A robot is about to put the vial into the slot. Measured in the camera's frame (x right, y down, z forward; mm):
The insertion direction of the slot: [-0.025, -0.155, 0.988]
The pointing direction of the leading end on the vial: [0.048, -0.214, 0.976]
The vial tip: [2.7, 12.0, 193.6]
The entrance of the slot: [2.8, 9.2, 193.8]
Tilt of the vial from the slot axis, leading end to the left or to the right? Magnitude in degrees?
4.2 deg right
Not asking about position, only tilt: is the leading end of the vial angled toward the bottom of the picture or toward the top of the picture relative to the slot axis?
Up
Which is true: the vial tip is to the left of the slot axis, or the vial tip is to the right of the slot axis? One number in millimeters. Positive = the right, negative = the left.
0
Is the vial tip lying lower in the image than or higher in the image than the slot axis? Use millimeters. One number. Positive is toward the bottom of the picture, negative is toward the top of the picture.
3
